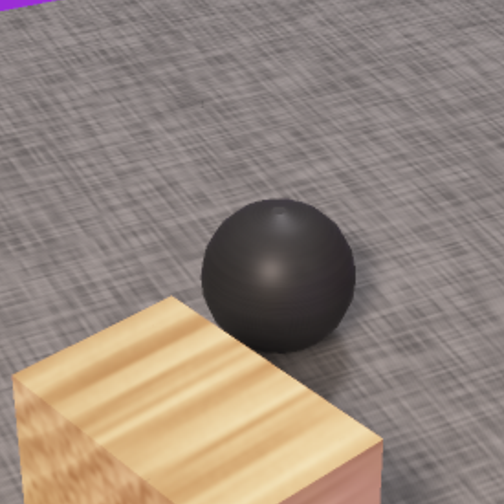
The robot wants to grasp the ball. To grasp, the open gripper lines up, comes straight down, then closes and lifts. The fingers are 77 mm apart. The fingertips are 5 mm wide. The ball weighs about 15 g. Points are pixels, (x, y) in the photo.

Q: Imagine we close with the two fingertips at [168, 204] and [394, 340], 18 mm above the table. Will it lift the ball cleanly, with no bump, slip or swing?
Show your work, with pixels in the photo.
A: Way in: clear.
The fingers overlap it by 18 mm from their tips.
Width at the pads: 35 mm
Once gripped, the pads press on it head-on.
Weight: about 15 g
Center of mass: [278, 276], 2 mm horizontally from the middle of where it's gripped
The pads can hold that.
Answer: Yes
